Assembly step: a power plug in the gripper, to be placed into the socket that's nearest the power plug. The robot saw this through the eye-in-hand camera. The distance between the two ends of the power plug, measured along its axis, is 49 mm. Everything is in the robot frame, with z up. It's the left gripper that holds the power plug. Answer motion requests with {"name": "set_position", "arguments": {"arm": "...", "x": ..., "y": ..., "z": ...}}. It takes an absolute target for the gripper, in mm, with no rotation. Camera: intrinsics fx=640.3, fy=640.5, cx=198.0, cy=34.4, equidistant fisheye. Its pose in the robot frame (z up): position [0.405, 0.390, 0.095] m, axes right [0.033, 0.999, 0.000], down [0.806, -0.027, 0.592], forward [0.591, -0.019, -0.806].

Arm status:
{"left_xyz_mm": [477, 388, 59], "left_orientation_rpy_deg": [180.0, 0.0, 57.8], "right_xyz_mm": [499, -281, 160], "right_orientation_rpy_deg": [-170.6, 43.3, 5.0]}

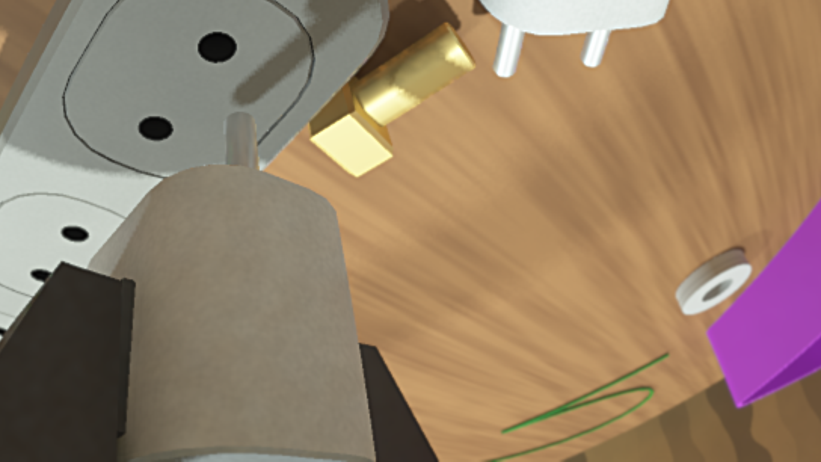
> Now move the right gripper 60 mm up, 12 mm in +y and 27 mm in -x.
{"name": "set_position", "arguments": {"arm": "right", "x": 472, "y": -269, "z": 220}}
